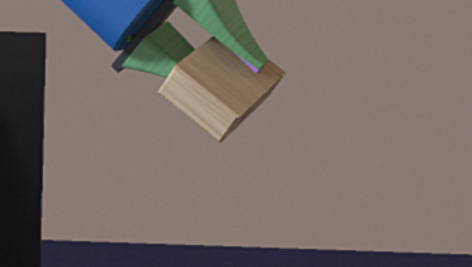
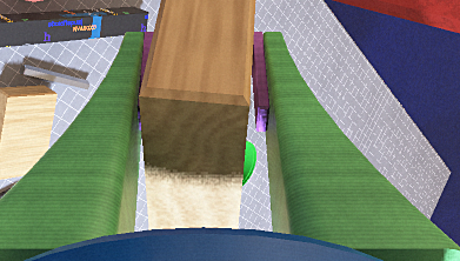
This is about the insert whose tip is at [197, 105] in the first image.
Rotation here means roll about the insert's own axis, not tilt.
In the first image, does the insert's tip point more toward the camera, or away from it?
Toward

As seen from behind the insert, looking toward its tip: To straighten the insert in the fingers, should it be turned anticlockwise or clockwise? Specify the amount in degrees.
Anticlockwise, 6°
